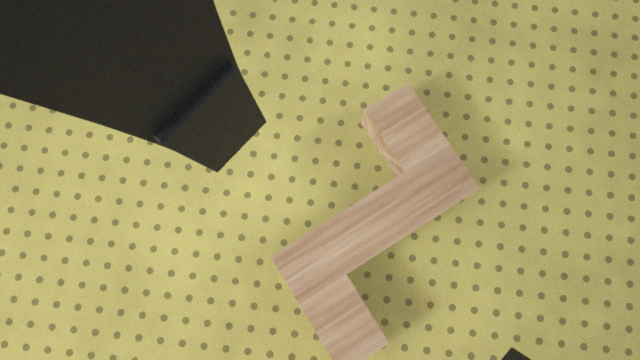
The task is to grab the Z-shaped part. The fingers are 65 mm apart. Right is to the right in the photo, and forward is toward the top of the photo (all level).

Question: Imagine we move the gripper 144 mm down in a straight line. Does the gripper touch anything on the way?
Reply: Yes.
